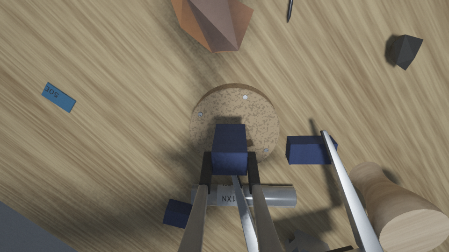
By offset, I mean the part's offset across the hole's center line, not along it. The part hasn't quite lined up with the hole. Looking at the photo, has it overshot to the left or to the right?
It has overshot to the left.
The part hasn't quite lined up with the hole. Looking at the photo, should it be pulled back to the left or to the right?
It should be pulled back to the right.
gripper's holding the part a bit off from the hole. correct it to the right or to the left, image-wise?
to the right
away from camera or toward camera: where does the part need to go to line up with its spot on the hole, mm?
away from camera, 24 mm
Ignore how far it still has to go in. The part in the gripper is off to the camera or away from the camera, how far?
To the camera, 24 mm.
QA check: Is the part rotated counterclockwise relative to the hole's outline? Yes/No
No
